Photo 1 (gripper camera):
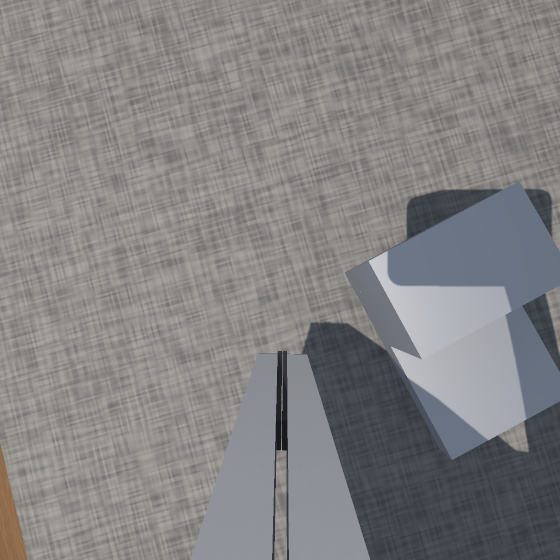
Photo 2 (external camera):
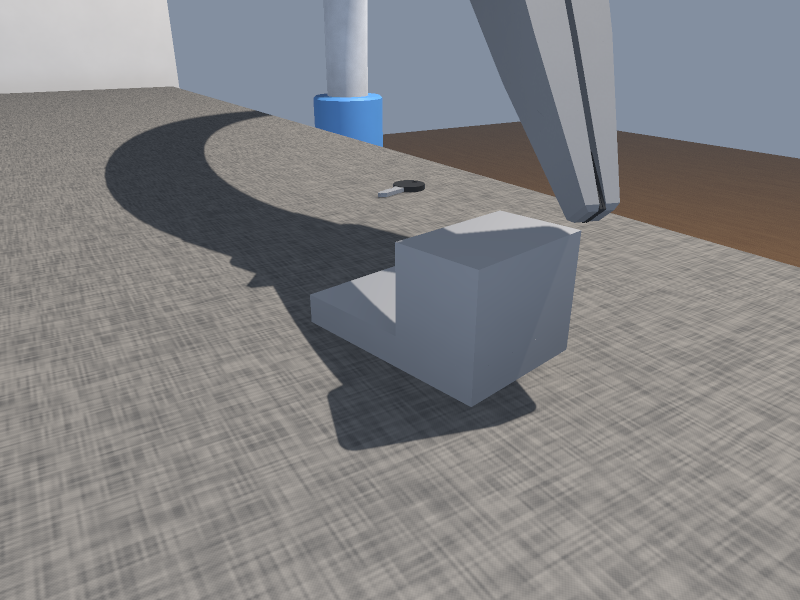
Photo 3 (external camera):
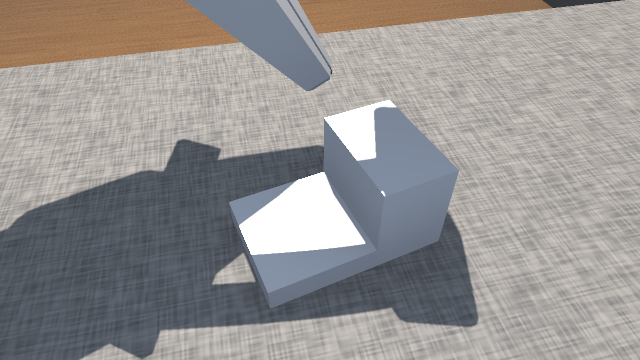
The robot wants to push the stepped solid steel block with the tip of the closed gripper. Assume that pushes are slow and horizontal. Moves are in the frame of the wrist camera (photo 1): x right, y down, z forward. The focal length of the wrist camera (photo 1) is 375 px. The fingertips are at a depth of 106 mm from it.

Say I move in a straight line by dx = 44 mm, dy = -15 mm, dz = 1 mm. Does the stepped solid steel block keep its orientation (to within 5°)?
Yes
